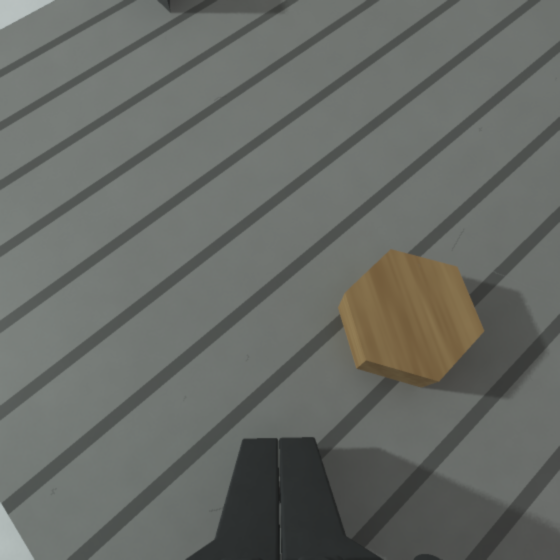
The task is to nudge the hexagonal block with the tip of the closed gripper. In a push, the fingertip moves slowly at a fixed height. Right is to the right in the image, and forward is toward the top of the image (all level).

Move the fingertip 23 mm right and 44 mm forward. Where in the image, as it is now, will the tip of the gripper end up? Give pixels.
(363, 294)

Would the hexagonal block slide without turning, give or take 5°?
No
